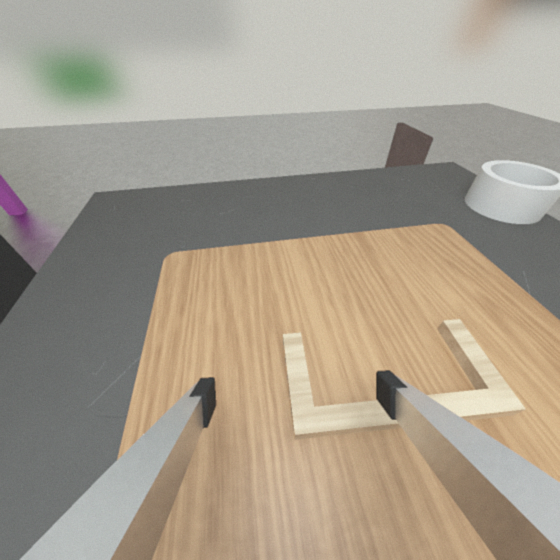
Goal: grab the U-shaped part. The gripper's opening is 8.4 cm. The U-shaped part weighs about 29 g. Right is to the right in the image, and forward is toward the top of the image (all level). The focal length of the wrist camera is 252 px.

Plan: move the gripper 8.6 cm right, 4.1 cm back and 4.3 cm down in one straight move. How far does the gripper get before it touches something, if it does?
All the way
